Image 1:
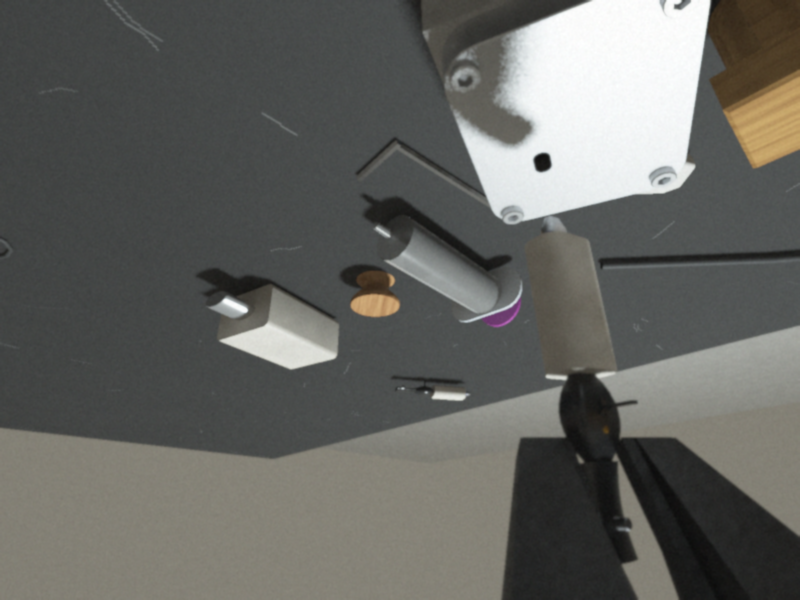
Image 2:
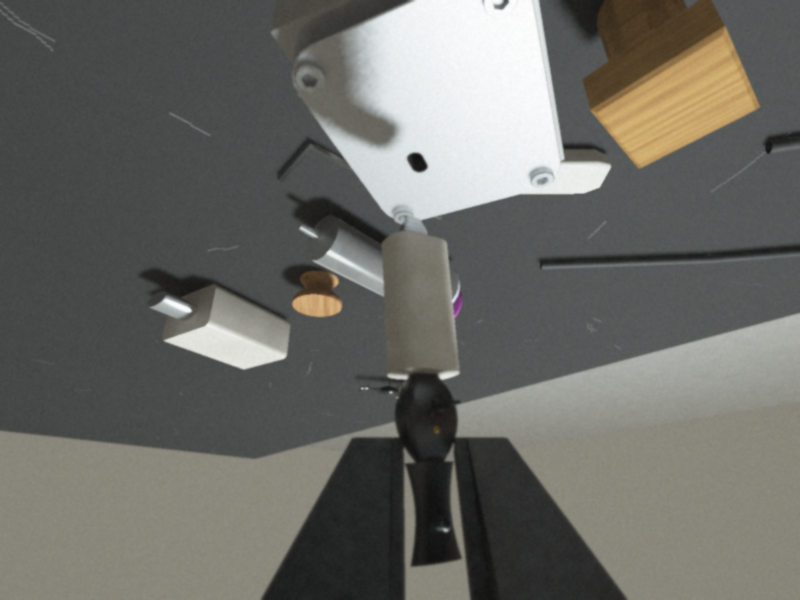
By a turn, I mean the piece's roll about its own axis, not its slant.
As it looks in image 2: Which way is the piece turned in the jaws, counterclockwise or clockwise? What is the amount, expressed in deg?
31° clockwise
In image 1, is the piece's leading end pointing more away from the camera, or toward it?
away
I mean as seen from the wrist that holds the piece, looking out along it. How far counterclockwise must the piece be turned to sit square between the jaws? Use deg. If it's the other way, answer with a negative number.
31
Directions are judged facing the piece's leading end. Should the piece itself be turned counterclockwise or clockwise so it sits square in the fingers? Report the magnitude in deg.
31° clockwise
